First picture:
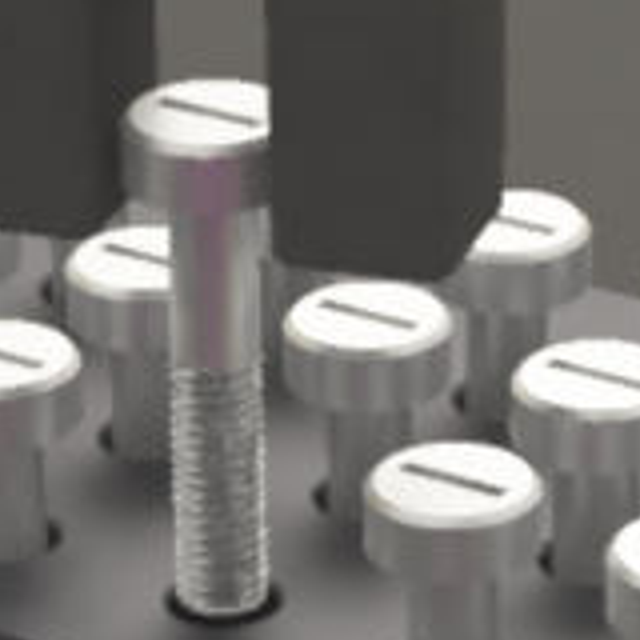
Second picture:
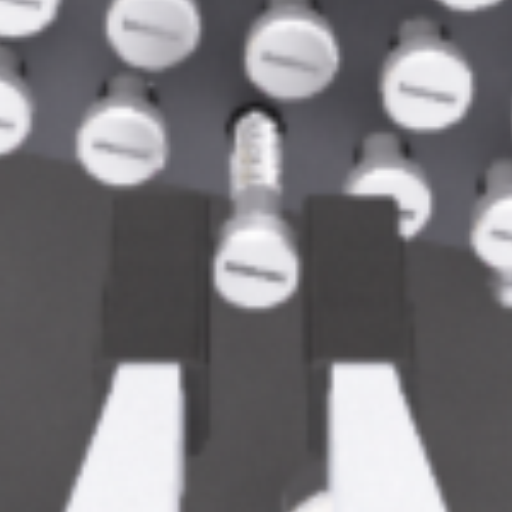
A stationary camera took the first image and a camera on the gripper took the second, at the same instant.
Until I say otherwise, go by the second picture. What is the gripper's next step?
It's lined up and straight, so push it straight in.
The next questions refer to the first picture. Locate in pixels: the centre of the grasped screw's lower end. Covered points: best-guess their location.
(222,596)
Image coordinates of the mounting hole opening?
(223,599)
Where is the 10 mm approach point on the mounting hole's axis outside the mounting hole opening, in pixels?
(219,435)
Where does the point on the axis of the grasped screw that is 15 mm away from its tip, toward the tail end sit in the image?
(215,348)
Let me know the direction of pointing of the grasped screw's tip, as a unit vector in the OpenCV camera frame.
[0.02, 0.85, 0.53]
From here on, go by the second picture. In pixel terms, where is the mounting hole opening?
(255,128)
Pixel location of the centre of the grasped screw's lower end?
(256,132)
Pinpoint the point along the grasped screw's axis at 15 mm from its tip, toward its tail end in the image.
(256,202)
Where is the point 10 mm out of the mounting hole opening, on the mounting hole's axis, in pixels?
(255,174)
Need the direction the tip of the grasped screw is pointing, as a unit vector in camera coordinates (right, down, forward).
[0.00, -0.53, 0.85]
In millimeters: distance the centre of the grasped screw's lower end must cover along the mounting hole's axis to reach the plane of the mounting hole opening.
0.3 mm
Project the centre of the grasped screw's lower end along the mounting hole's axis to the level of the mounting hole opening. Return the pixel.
(256,131)
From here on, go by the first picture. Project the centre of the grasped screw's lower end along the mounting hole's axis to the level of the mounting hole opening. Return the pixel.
(222,601)
